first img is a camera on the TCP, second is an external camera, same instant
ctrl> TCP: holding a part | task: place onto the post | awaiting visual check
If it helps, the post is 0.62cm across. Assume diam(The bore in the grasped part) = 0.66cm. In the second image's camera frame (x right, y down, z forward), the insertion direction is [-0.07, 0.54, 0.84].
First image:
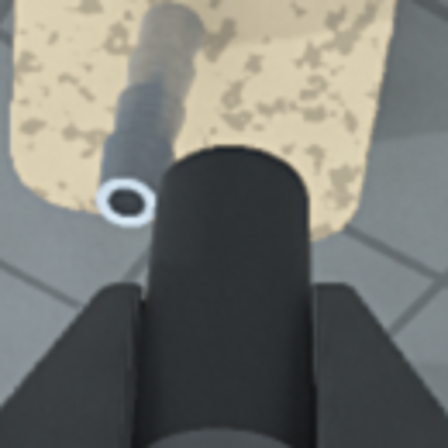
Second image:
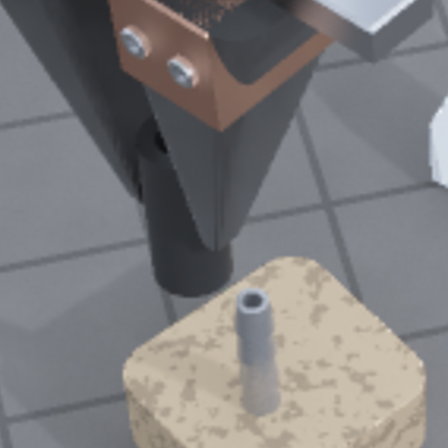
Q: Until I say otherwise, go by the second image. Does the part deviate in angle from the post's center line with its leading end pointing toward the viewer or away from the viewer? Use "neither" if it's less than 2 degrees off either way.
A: Toward
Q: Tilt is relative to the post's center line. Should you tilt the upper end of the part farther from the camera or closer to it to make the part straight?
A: closer
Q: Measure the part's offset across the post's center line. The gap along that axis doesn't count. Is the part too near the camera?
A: No
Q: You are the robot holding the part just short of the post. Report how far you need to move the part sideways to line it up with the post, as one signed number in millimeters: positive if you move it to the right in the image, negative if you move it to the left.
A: +8.1 mm
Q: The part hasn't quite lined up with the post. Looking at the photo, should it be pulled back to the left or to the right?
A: It should be pulled back to the right.
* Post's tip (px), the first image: [126, 202]
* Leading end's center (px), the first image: [232, 200]
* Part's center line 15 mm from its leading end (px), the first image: [227, 346]
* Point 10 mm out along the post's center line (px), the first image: [104, 286]
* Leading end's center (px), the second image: [193, 269]
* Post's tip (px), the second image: [252, 300]
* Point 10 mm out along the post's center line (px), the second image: [248, 259]
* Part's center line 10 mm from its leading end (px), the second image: [188, 222]
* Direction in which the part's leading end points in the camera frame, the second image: [-0.05, 0.62, 0.78]
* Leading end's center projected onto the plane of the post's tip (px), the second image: [194, 280]
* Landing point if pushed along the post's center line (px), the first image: [236, 178]
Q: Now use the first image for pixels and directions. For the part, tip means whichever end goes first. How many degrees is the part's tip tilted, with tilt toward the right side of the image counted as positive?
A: -5°
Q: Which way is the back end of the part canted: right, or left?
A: It's canted right.
